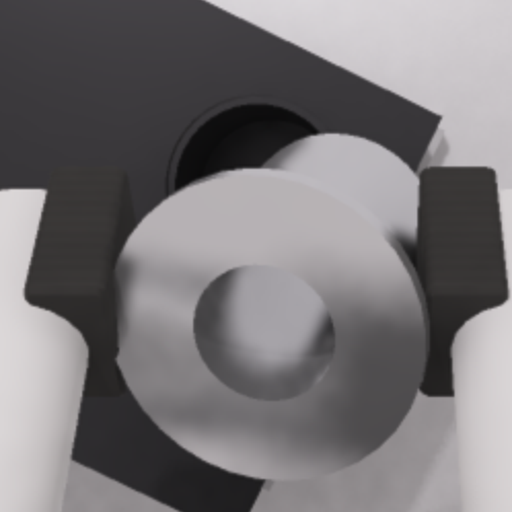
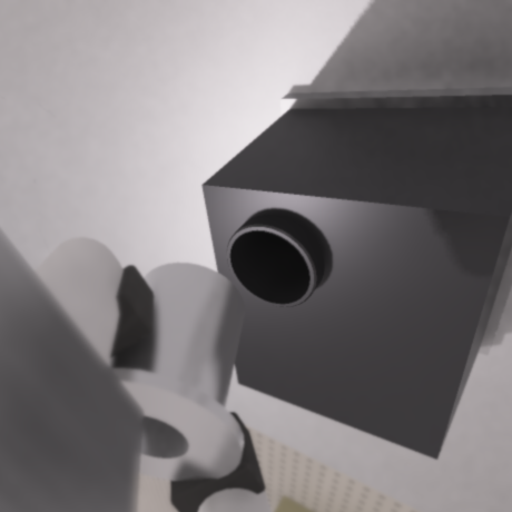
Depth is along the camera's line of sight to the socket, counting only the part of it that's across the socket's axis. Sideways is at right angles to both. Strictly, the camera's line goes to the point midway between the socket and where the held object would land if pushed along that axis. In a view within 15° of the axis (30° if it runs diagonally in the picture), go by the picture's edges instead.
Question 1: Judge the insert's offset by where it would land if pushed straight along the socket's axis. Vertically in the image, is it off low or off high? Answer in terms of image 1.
Low

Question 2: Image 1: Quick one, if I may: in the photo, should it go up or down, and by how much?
Up, 5.1 mm

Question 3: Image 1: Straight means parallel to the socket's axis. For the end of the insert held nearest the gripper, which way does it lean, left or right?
left

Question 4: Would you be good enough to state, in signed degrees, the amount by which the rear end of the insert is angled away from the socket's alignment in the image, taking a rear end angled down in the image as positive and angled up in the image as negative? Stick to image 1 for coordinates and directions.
+17°

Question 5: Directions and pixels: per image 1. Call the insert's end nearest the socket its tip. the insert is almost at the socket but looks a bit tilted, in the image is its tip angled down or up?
its tip is angled up.

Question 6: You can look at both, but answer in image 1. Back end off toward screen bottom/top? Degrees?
Toward screen bottom, 17°

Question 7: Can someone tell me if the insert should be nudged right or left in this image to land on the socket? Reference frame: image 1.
It should be nudged left.

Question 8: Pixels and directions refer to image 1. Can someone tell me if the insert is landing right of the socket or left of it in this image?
It's landing right of it.

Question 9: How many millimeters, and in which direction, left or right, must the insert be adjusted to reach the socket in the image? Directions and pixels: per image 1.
10.4 mm, left
